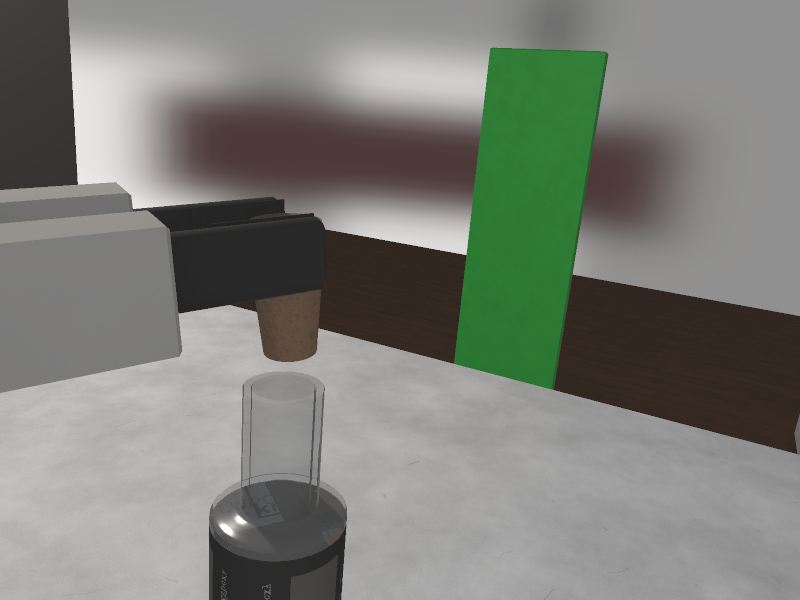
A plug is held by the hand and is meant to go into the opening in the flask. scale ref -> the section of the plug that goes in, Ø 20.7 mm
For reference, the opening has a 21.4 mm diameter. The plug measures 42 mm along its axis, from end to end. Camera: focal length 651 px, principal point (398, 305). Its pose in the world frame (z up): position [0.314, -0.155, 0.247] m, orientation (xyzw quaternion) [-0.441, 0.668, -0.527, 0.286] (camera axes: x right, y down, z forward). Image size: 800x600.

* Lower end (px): (290, 350)
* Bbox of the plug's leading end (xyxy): [263, 340, 316, 362]
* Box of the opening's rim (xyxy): [251, 374, 316, 400]
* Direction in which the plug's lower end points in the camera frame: [-0.02, 0.94, 0.35]
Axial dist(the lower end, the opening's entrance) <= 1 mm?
No
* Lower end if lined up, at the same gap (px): (285, 346)
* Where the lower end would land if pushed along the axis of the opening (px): (288, 391)
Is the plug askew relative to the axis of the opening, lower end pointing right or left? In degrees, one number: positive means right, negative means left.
4
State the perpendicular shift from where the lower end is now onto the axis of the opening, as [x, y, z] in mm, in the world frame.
[4.1, 0.3, 0.0]
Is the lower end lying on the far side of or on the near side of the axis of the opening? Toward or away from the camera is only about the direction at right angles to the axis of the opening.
Near side
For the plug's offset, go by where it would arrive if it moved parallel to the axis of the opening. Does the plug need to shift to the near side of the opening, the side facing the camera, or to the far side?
far
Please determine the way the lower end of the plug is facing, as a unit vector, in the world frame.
[0.04, -0.09, -1.00]
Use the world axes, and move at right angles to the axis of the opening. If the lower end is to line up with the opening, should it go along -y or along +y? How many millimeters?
0.3 mm +y
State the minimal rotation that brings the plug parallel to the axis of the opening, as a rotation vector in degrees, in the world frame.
[5, 2, 0]
